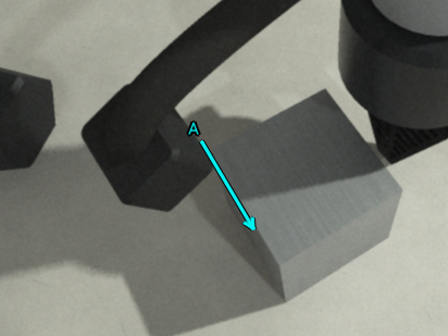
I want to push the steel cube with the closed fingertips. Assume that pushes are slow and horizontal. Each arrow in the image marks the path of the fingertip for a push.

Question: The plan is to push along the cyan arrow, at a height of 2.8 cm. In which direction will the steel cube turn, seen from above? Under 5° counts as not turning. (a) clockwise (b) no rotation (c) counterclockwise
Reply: c

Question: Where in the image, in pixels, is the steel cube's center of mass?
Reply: (305, 196)
